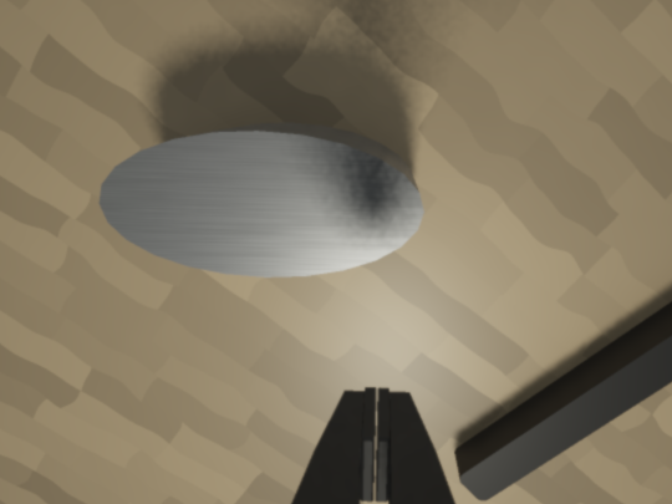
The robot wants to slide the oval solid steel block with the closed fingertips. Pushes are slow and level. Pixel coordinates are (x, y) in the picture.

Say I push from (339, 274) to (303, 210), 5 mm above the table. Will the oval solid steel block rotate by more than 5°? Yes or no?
No

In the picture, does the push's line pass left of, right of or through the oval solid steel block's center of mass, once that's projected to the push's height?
Through it

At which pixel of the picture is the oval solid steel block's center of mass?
(278, 192)

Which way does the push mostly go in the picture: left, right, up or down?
up
